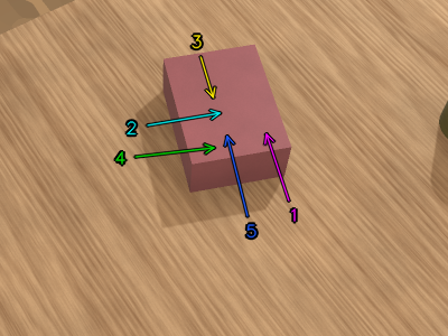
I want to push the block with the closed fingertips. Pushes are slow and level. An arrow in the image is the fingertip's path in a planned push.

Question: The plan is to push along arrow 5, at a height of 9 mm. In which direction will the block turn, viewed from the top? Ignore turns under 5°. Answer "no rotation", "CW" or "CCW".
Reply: no rotation
